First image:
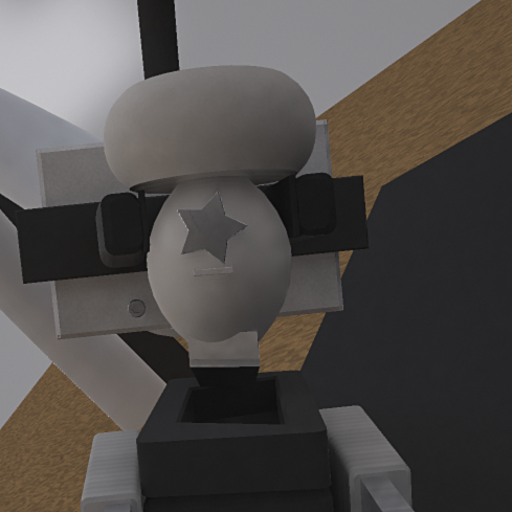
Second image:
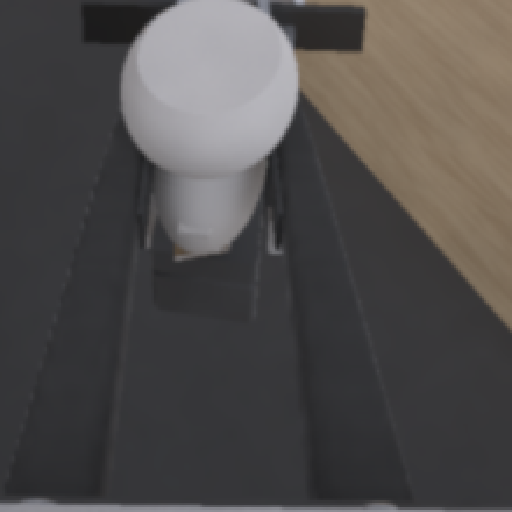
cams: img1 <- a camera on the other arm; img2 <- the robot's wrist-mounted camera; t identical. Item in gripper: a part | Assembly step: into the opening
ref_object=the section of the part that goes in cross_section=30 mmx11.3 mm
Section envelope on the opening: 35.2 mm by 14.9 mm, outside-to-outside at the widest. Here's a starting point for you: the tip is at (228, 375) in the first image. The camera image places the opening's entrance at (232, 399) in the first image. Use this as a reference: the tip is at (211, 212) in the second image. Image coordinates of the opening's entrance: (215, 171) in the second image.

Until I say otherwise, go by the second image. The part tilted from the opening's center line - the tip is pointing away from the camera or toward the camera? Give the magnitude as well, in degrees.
0.0 degrees

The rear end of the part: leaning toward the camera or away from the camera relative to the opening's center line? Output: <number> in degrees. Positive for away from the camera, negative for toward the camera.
0.0

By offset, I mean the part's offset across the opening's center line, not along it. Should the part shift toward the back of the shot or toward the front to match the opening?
Toward the back

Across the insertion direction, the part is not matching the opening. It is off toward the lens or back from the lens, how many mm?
Toward the lens, 13 mm.

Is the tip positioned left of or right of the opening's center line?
Left

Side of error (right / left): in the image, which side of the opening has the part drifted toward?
Left

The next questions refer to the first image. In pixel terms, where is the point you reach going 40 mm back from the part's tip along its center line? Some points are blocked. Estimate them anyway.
(210, 149)

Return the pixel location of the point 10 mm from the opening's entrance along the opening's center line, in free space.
(226, 337)

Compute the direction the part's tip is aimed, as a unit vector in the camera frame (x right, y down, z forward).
[0.09, 0.99, 0.07]

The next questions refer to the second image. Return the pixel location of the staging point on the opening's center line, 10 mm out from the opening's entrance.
(216, 143)

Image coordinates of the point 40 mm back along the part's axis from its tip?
(210, 84)

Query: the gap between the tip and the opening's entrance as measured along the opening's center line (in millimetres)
2 mm

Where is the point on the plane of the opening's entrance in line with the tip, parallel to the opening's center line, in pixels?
(211, 217)

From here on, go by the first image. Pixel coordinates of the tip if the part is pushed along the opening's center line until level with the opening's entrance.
(229, 384)
